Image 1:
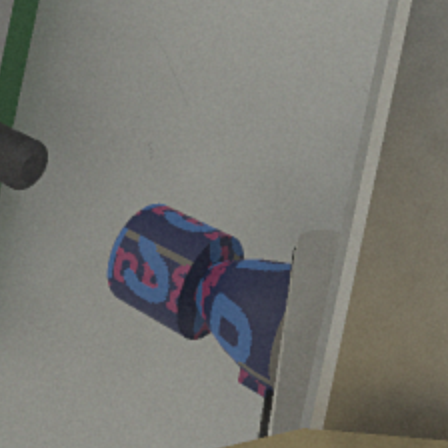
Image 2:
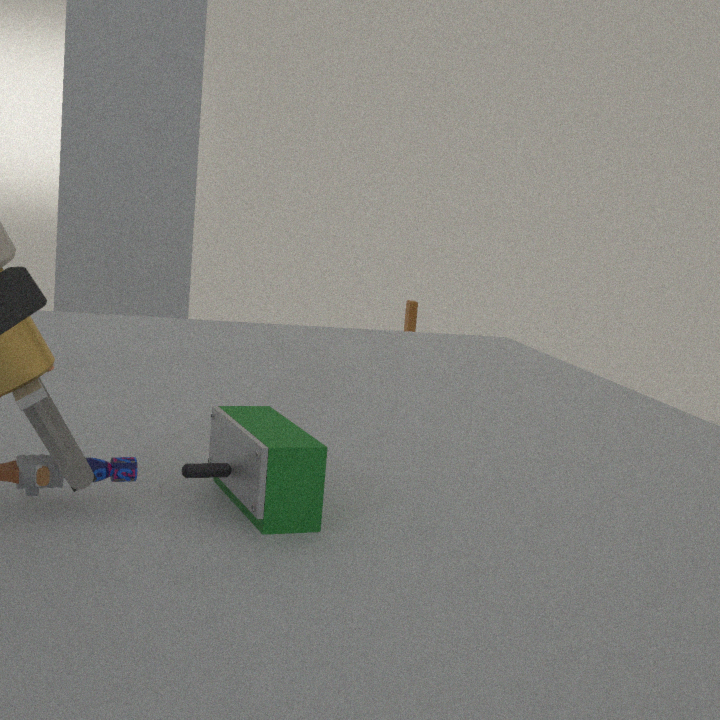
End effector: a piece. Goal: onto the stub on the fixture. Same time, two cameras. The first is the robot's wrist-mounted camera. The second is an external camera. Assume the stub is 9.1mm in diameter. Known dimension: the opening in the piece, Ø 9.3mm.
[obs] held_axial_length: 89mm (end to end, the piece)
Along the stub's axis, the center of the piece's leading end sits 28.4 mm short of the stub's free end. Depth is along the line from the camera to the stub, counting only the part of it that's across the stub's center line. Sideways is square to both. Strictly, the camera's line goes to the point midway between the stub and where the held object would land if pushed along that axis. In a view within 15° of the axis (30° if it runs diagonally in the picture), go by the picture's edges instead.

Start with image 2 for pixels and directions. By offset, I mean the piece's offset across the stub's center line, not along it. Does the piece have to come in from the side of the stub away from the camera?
Yes
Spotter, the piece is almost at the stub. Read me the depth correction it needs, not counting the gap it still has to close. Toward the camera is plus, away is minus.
+3.1 mm
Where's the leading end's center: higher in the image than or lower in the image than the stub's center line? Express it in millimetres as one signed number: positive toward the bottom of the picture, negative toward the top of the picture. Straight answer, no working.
-1.7
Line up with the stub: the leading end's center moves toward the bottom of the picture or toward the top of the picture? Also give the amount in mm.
Down, 1.7 mm
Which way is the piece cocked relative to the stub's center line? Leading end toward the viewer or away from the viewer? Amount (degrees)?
Away, 1°
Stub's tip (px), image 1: [33, 168]
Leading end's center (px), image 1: [142, 250]
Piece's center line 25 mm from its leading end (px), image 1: [275, 319]
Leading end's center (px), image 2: [135, 469]
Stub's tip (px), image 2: [182, 470]
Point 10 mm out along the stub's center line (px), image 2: [166, 471]
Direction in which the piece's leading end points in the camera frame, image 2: [0.92, 0.02, 0.40]
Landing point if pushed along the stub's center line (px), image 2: [181, 468]
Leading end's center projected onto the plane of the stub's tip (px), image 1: [26, 188]
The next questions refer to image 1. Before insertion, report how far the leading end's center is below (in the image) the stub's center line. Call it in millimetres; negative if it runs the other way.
3.5
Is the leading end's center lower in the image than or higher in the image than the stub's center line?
Lower
